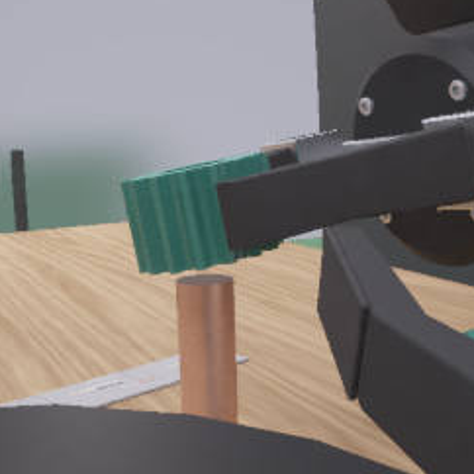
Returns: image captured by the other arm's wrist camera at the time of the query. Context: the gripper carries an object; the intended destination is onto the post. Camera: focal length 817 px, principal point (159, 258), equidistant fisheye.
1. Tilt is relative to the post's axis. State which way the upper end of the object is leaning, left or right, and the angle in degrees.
Left, 9 degrees
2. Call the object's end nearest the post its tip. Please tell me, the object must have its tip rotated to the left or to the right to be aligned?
To the left.
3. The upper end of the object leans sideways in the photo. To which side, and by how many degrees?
Left, 9°
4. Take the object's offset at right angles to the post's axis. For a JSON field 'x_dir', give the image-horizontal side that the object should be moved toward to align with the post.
left
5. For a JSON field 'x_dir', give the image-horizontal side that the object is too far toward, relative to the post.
right
